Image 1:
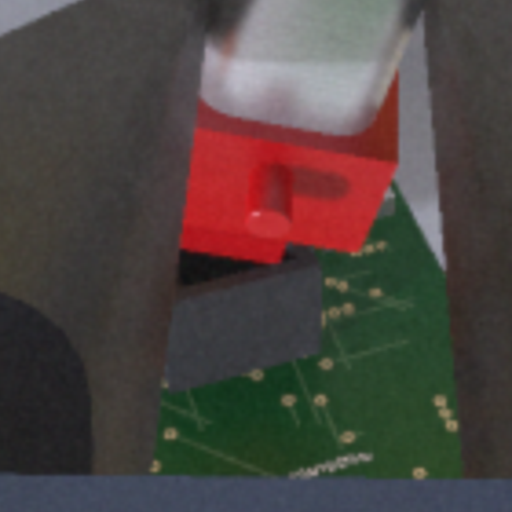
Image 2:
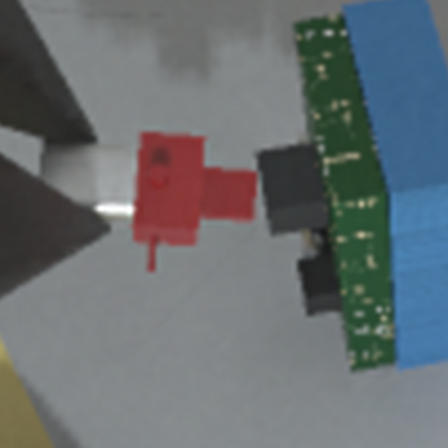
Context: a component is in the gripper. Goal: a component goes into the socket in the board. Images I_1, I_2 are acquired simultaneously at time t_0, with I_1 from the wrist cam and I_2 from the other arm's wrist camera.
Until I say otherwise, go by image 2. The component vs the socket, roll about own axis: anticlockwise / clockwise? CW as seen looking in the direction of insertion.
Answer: Clockwise
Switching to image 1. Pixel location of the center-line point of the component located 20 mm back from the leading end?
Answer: (274, 108)
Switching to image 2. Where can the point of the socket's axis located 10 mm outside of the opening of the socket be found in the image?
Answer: (216, 202)
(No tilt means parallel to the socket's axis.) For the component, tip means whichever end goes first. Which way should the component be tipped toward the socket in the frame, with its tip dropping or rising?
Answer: rising
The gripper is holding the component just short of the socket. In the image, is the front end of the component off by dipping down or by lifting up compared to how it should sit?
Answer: down
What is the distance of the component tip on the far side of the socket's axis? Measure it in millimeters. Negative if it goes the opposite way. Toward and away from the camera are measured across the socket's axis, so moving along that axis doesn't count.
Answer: +0.1
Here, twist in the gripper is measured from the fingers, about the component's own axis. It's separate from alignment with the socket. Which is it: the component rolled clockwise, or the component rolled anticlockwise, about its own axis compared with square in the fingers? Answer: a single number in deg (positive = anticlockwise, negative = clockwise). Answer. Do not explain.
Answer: -1
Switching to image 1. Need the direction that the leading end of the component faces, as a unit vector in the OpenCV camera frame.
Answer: [-0.26, 0.71, 0.65]
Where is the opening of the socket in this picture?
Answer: (229, 249)
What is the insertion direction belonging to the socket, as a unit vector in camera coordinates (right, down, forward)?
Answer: [-0.03, 0.82, 0.58]
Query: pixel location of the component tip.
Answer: (227, 236)
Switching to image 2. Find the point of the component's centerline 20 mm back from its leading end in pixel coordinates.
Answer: (160, 189)
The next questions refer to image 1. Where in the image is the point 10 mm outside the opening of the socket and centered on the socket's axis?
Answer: (228, 175)
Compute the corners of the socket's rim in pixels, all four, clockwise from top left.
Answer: (168, 243), (274, 216), (291, 255), (183, 283)
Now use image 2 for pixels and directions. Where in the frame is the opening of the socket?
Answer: (262, 194)
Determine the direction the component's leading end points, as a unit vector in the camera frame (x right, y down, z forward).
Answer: [0.98, 0.08, 0.15]
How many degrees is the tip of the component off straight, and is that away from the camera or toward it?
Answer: 4°, away from the camera
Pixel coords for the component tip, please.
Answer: (255, 196)
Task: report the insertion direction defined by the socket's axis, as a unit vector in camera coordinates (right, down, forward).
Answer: [0.98, -0.18, 0.09]
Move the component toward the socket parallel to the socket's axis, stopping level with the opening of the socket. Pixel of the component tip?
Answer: (262, 195)
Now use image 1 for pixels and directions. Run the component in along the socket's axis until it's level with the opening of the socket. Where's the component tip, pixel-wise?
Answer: (228, 247)
